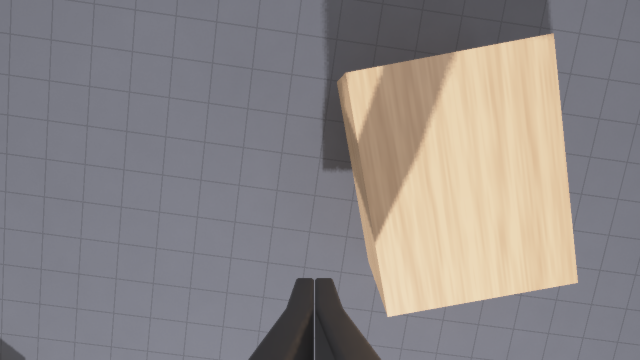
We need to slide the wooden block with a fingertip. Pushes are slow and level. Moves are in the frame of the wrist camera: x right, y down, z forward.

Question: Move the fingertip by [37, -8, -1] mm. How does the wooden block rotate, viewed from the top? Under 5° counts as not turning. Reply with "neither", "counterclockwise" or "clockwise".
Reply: counterclockwise

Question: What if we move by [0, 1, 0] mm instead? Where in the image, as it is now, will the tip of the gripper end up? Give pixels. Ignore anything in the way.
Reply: [315, 312]
